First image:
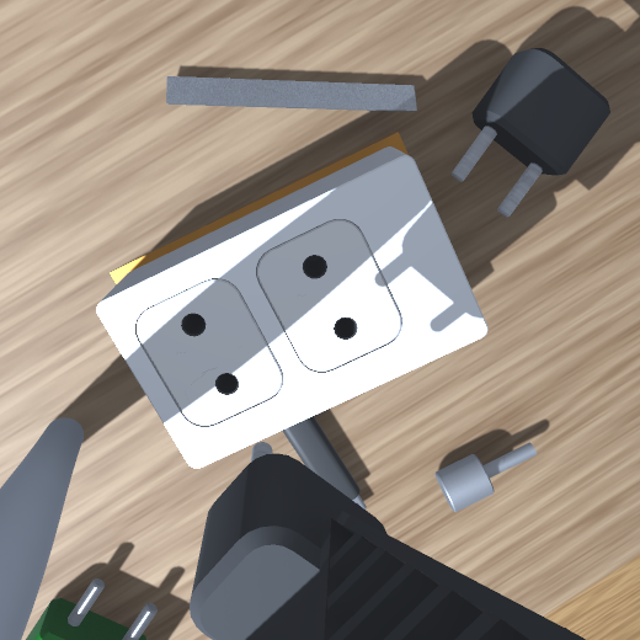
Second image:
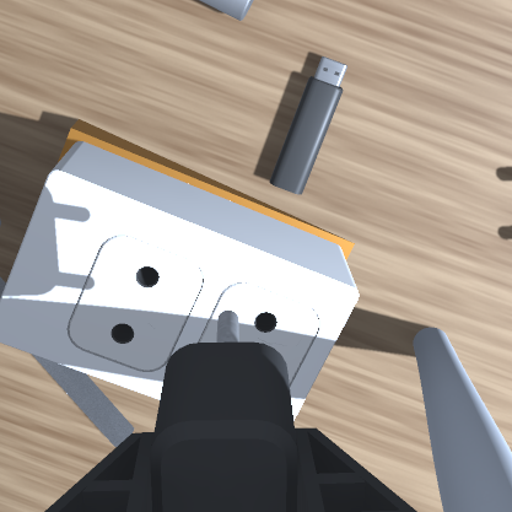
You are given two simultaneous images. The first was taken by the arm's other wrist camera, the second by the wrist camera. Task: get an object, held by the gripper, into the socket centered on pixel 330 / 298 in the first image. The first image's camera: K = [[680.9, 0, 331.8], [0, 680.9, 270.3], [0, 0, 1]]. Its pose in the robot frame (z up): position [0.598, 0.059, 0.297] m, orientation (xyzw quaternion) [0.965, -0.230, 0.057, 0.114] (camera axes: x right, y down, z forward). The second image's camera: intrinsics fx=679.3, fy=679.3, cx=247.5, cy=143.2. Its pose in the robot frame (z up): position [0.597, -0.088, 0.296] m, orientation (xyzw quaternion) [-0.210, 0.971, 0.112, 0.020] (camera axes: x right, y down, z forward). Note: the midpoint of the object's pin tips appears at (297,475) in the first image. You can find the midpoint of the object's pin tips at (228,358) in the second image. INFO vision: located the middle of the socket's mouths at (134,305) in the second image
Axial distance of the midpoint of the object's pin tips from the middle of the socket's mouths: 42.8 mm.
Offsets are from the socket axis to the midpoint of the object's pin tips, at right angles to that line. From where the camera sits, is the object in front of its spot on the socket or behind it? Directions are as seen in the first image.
behind

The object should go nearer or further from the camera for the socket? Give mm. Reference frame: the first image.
Nearer, 26 mm.

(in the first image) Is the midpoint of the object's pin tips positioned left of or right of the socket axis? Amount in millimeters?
left, 11 mm

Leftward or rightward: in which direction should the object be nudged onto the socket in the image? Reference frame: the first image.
Rightward

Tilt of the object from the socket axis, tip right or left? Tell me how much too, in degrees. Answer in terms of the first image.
left, 1°

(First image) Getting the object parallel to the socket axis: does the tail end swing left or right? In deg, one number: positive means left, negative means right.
1

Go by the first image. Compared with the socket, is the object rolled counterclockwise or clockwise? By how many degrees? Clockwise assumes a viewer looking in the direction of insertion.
counterclockwise, 24°

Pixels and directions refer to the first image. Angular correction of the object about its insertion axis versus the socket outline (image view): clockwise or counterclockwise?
clockwise
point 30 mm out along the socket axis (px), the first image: (337,336)
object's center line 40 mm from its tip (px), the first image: (299,610)
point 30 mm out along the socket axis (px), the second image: (118,367)
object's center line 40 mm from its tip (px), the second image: (224,500)
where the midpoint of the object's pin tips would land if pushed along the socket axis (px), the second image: (228,270)
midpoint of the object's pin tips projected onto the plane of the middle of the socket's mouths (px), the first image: (296,391)
